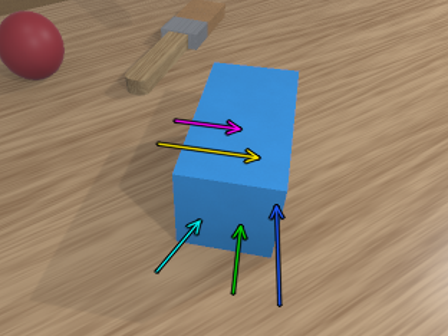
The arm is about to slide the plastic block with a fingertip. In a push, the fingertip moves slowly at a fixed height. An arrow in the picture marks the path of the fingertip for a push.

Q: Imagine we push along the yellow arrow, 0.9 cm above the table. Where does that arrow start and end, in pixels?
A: From (158, 143) to (257, 157)

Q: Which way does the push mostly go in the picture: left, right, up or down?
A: right

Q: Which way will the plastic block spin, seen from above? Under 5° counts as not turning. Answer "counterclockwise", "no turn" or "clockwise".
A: clockwise
